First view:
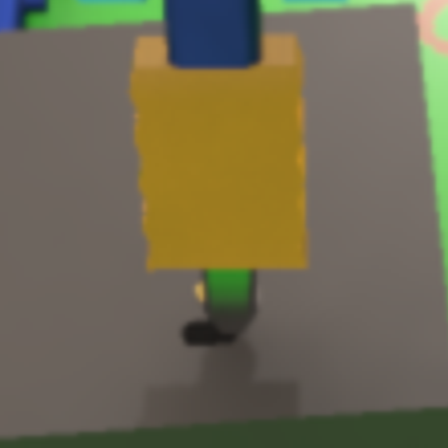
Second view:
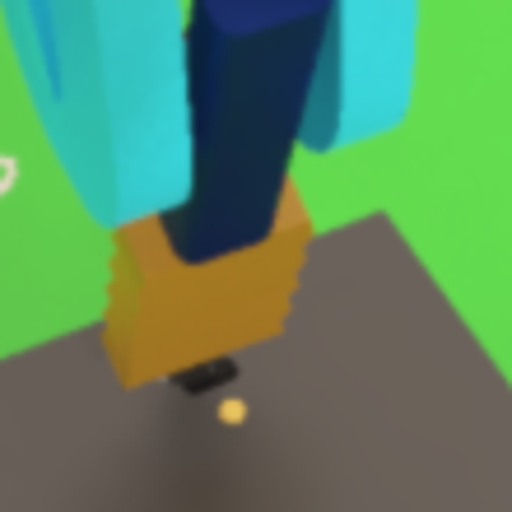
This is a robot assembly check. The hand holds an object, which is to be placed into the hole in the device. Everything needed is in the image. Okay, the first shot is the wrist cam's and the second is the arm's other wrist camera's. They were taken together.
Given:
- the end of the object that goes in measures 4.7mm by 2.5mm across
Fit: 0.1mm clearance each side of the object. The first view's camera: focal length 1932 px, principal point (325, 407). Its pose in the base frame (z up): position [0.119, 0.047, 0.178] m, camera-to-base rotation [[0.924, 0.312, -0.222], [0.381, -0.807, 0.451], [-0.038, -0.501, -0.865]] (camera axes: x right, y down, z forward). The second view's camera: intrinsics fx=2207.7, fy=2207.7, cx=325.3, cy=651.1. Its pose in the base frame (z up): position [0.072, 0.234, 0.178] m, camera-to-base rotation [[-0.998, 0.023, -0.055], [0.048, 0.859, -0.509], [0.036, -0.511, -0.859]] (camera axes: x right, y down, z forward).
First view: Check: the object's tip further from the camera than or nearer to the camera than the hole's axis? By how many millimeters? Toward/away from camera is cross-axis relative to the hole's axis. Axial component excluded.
nearer, 1 mm

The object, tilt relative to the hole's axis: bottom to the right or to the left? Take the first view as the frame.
left

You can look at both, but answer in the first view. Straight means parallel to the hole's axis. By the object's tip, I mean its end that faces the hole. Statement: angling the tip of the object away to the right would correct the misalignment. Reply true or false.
true

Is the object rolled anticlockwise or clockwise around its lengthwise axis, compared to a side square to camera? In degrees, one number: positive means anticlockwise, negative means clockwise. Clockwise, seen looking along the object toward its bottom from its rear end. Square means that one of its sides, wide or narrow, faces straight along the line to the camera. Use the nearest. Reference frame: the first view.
-4

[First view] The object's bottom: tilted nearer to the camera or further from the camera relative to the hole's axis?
nearer
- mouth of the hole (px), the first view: (209, 332)
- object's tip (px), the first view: (232, 328)
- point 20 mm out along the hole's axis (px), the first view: (186, 195)
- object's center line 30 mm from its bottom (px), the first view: (214, 28)
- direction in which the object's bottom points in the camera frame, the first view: [0.01, 0.73, 0.68]
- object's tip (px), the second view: (184, 375)
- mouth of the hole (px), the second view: (209, 375)
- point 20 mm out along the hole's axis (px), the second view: (206, 204)
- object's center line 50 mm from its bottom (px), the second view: (250, 55)
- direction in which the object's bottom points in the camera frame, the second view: [-0.14, 0.25, 0.96]
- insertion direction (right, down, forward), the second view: [-0.04, 0.51, 0.86]
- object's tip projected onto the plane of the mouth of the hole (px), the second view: (184, 381)
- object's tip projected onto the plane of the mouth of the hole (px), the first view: (233, 333)
